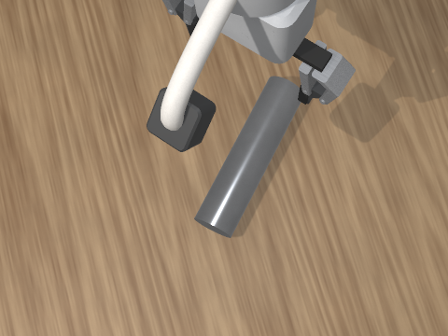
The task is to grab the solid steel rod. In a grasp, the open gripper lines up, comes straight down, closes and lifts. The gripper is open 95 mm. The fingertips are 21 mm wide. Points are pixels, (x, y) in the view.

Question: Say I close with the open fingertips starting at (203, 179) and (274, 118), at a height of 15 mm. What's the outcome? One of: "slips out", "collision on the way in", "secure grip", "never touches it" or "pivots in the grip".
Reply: collision on the way in
